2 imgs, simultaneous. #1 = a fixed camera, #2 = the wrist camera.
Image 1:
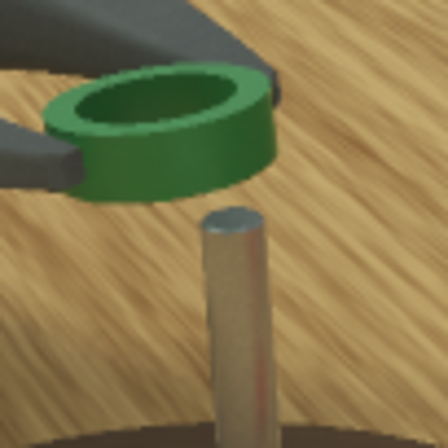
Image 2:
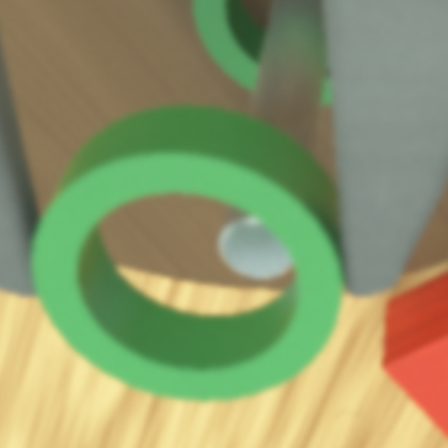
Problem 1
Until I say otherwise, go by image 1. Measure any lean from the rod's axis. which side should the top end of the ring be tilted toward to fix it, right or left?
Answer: right
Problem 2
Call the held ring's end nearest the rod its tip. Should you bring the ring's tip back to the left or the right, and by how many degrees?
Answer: The left, 3.2°
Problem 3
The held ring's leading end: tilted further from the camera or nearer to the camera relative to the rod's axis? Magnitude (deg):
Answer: 2.9° nearer
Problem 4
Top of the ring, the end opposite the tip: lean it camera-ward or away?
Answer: Camera-ward
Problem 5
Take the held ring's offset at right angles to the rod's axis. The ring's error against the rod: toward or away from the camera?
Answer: Away
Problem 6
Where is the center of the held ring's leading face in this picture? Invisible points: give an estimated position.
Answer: [165, 166]
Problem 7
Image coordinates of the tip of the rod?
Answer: [232, 217]
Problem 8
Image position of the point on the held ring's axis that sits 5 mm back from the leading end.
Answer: [159, 127]
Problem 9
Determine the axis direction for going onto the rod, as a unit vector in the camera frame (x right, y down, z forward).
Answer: [0.08, 0.91, 0.42]
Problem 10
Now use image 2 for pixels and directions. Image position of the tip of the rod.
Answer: [258, 251]
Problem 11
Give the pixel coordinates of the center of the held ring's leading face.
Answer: [204, 230]
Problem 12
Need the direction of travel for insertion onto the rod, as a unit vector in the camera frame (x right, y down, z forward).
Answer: [0.00, -0.62, 0.78]
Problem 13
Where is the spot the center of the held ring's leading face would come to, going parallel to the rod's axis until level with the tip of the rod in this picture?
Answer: [213, 192]
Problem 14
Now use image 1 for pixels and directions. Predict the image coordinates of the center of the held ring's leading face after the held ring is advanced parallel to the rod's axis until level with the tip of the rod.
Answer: [169, 212]
